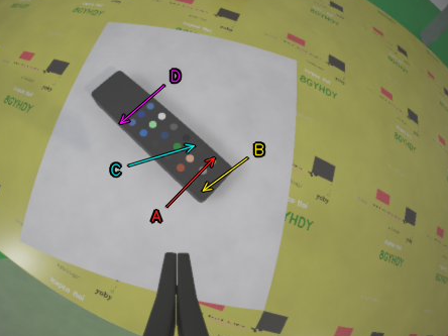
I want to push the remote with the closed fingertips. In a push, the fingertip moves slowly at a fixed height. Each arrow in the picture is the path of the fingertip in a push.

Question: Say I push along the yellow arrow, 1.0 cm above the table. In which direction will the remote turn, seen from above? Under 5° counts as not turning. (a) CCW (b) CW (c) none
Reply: b
